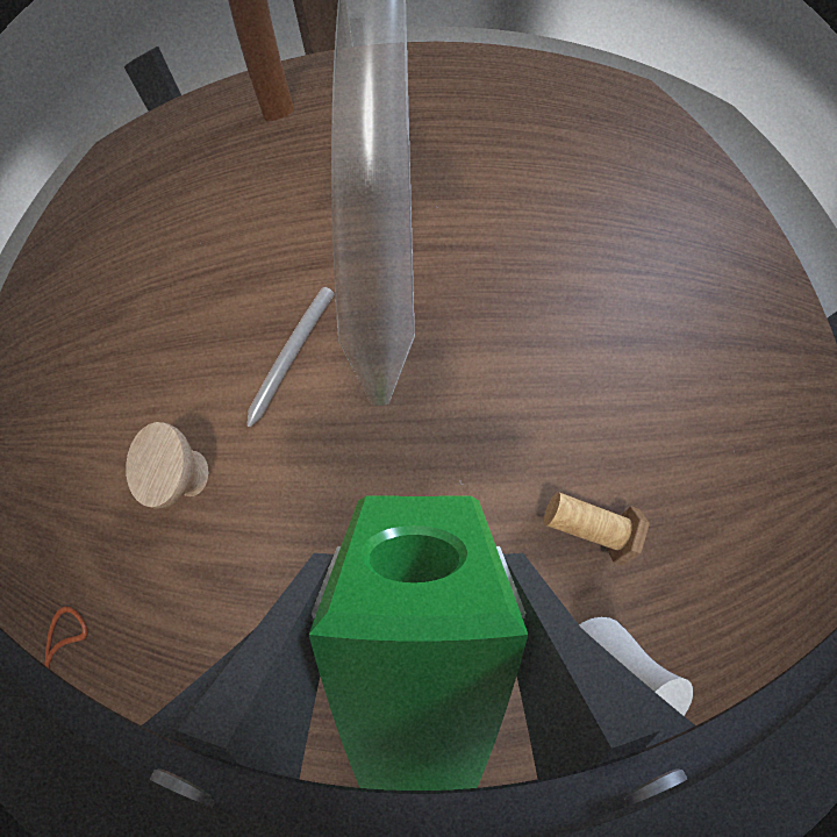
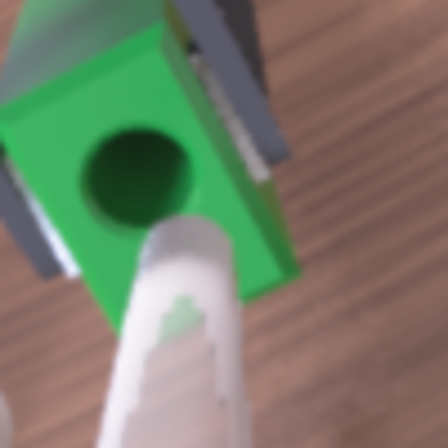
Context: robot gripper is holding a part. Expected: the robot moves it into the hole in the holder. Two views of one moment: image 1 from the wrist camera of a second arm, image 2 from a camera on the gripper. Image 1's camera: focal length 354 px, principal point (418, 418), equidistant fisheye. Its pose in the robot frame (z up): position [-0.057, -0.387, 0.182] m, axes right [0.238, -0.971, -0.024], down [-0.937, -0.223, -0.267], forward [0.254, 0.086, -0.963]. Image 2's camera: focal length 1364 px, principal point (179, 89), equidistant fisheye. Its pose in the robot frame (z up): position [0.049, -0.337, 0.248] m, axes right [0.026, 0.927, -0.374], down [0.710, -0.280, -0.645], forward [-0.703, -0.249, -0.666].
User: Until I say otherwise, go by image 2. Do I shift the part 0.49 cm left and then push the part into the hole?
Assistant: No. Tilt the part's rear end 3° right and 10° to the far side, pivoting on its leading end. Then make that move, and push it straight in.
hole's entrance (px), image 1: (414, 550)
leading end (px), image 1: (380, 402)
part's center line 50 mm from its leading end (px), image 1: (370, 55)
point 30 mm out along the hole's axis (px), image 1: (413, 341)
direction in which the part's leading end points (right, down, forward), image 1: [0.03, 0.93, 0.37]
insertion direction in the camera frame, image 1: [0.00, 0.98, 0.20]
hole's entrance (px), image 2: (141, 181)
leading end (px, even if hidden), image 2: (188, 243)
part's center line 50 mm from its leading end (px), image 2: (179, 386)
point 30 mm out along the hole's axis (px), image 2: (145, 276)
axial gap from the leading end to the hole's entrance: 2.18 cm
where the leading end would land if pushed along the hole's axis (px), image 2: (180, 178)
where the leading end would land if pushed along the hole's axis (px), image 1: (384, 543)
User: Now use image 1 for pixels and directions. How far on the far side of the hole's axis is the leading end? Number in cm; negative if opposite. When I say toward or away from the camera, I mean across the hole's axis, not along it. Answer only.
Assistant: 0.22
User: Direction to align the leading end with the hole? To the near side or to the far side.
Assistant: near side
